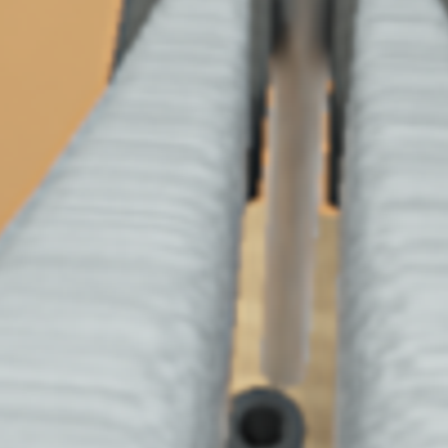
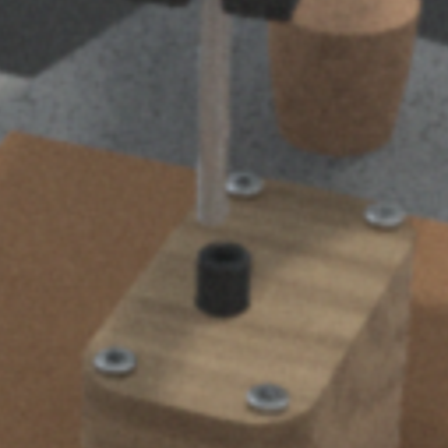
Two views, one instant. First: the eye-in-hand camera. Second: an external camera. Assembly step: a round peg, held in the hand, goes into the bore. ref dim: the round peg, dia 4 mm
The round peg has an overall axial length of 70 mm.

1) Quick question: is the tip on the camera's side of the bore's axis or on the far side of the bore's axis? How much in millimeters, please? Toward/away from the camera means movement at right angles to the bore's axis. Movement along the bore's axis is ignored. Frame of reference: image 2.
camera's side, 2 mm
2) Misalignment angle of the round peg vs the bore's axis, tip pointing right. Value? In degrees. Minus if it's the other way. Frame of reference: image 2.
1
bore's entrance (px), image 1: [261, 424]
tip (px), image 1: [283, 367]
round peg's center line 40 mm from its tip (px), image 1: [301, 40]
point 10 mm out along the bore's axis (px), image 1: [264, 370]
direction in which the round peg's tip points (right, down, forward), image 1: [0.01, 0.75, 0.66]
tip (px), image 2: [211, 216]
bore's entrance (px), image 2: [224, 253]
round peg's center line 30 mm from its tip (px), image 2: [215, 33]
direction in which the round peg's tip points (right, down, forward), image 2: [0.04, 0.82, 0.58]
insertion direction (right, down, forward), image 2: [0.00, 0.87, 0.50]
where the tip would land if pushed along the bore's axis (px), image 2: [209, 259]
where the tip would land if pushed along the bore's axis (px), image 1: [281, 404]
